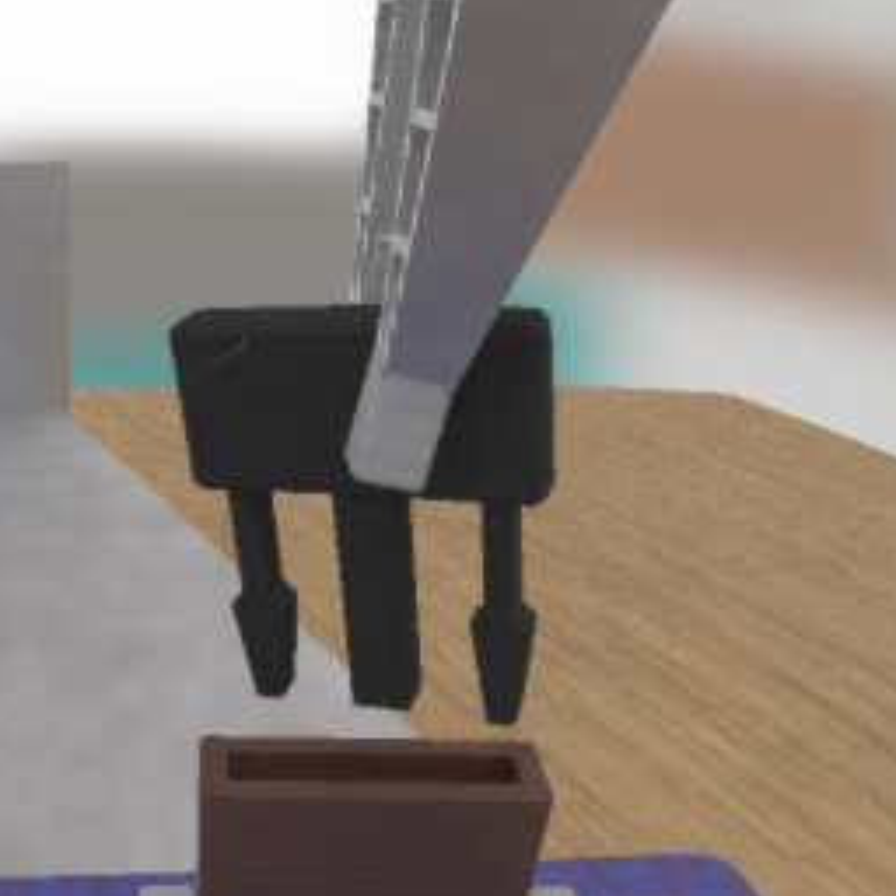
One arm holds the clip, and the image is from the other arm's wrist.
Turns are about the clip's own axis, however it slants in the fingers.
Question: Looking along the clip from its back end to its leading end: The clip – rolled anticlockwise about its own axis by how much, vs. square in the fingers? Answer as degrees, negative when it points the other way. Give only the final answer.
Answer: -24
